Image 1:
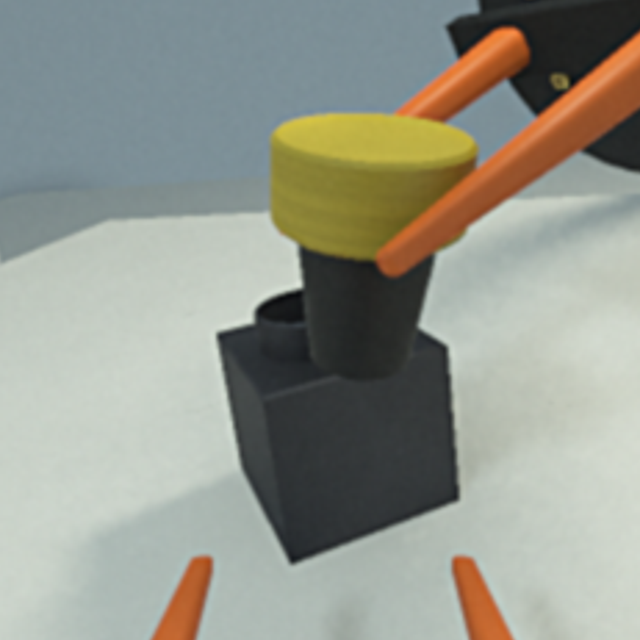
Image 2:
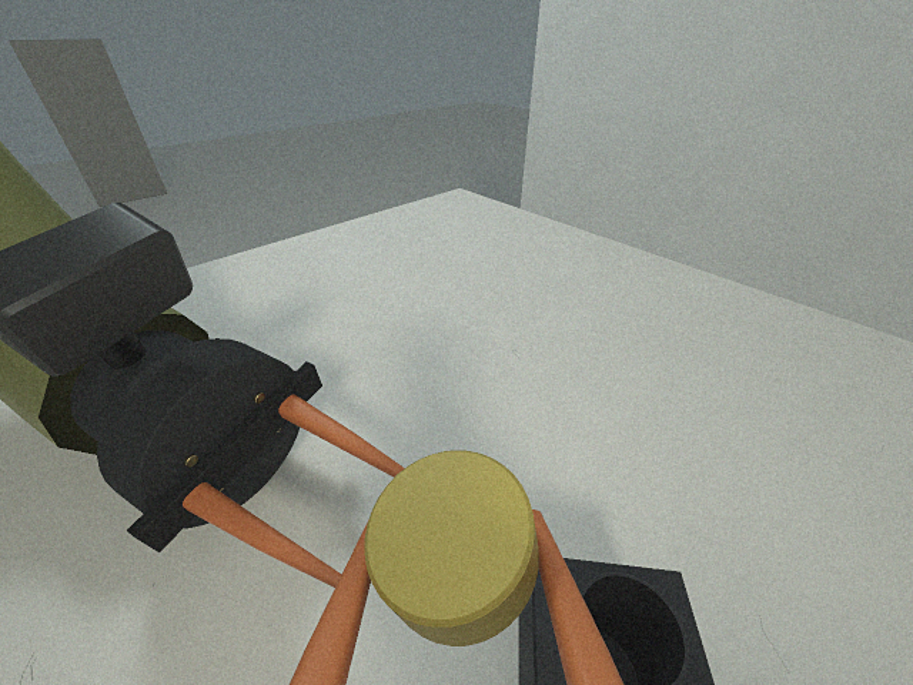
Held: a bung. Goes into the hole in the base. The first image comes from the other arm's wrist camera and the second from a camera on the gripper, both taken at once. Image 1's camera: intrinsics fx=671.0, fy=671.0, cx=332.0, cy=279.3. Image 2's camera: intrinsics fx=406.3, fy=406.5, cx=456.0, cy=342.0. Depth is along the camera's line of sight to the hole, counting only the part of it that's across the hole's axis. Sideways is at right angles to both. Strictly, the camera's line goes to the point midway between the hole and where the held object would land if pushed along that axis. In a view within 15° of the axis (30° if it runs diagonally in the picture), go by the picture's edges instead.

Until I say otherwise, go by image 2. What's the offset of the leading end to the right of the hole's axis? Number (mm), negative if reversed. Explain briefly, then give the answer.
Leading end at (480,592), hole at (630,628)
Gap along the axis ≈ 2.3 mm
Pushed straight in, it lands at (480,595)
Its miss has a component of 155.4 px to the left
Scale that way ≈ 3.98 px/mm
Offset = 155.4 / 3.98 = 39.0 mm
Final answer: -39.0
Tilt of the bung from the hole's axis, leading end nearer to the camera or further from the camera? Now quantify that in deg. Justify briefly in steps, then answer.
Leading end at (480,592)
30 mm back along its center line: (460,551)
If it were straight, that would be at (484,541)
The difference has a component of 20.5 px nearer to the camera
At about 4.15 px/mm, that's 20.5 / 4.15 = 4.9 mm
Its tail end leans asin(4.9 / 30) = 9° that way, so its leading end points further from the camera
Final answer: Further, 9°
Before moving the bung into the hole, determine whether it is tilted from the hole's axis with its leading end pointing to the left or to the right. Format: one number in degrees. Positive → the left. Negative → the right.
-8
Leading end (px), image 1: (360,352)
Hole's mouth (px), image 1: (308,303)
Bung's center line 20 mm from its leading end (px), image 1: (365,264)
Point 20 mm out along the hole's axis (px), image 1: (297,231)
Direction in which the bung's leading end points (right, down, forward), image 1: [-0.04, 0.90, 0.44]
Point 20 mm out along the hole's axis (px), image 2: (652,599)
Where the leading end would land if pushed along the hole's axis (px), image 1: (361,362)
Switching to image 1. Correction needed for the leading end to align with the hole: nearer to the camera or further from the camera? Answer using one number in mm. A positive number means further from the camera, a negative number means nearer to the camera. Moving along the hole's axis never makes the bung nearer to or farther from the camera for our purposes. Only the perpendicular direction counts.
40.4
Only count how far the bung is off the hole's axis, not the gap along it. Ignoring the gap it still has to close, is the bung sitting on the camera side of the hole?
Yes
